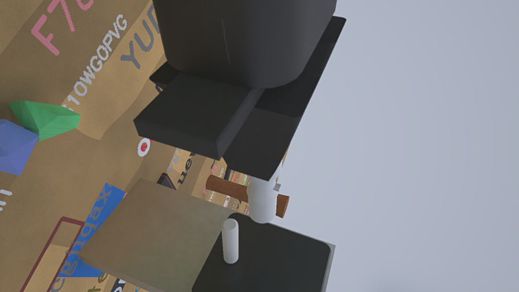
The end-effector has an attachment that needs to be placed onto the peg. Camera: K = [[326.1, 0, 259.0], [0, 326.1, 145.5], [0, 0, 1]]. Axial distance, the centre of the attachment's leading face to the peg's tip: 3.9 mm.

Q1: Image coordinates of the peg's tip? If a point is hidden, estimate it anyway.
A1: x=229, y=224

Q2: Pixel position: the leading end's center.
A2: x=262, y=211

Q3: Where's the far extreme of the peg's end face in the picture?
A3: x=230, y=219

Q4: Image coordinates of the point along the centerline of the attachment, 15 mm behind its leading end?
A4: x=262, y=195

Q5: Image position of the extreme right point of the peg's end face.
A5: x=235, y=224

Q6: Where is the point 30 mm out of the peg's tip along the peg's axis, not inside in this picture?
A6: x=228, y=190

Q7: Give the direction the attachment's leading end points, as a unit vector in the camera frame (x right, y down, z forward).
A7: [0.00, 0.69, 0.72]

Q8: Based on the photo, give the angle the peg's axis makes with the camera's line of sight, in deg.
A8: 31°

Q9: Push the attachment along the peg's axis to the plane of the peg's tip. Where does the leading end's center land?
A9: x=261, y=215

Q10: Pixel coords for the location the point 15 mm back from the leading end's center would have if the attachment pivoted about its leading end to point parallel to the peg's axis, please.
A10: x=263, y=195

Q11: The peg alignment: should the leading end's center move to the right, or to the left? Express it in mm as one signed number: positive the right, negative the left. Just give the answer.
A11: -17

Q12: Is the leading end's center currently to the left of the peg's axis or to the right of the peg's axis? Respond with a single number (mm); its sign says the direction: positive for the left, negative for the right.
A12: -17

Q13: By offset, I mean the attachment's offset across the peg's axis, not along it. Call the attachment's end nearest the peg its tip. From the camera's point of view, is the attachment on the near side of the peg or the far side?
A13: The far side.

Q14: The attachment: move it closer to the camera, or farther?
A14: Closer

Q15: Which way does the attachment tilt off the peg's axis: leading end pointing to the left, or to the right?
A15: Right
